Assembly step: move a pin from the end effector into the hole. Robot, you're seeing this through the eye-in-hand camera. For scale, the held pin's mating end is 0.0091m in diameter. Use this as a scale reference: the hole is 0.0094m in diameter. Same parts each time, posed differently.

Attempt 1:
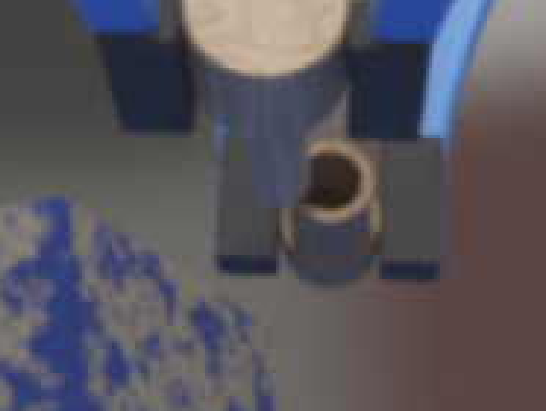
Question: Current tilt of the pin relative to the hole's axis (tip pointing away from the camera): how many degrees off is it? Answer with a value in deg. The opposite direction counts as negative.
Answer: -3

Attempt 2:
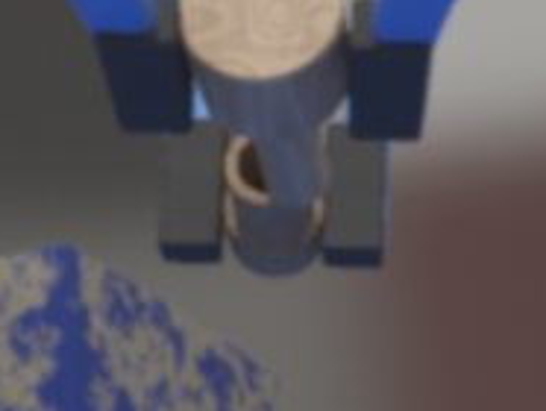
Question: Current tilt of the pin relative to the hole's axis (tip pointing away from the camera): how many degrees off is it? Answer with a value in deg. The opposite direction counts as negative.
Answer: -1

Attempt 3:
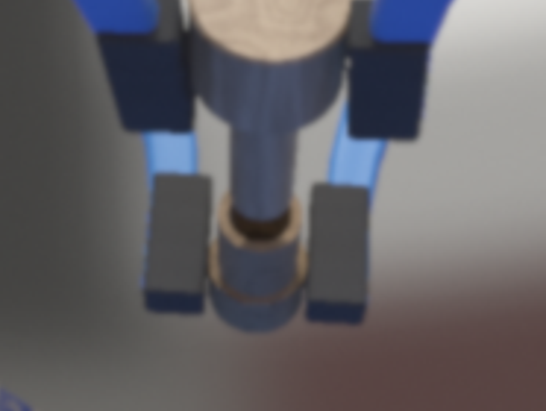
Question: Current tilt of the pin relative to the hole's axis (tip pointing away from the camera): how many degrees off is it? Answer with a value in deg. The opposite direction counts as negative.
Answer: 0

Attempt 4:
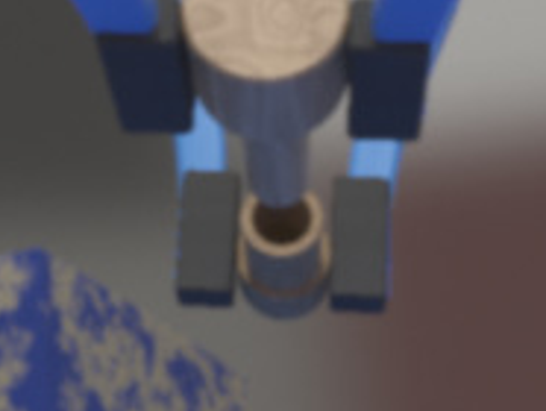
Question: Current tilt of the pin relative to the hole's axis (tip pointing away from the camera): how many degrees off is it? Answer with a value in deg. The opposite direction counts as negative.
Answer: 0

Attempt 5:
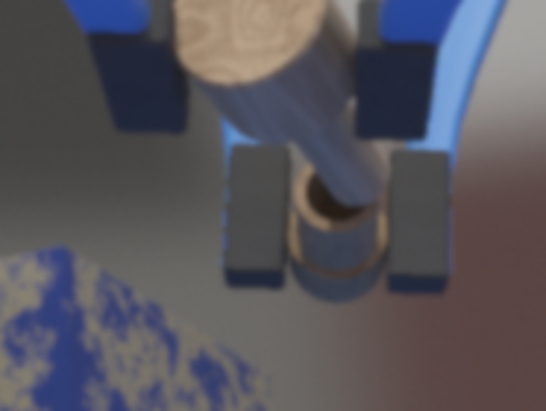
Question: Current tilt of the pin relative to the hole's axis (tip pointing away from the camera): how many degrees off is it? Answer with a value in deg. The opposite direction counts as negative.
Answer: 0

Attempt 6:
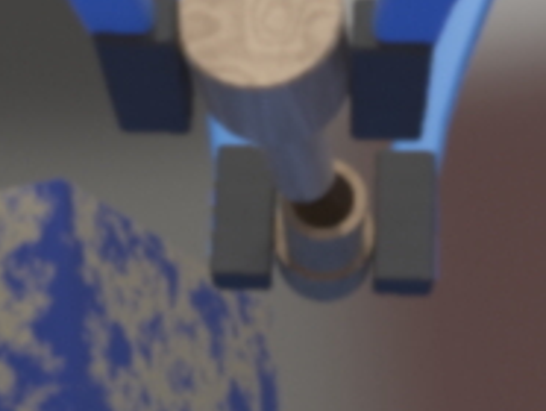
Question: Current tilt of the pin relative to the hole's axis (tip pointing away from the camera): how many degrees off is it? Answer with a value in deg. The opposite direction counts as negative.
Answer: -1

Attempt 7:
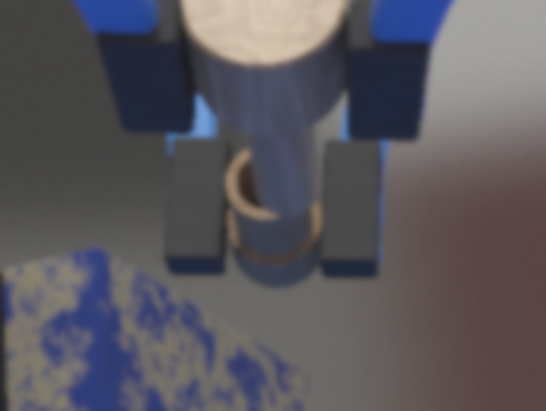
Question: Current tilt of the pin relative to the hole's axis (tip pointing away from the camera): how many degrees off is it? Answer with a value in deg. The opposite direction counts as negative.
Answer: -4
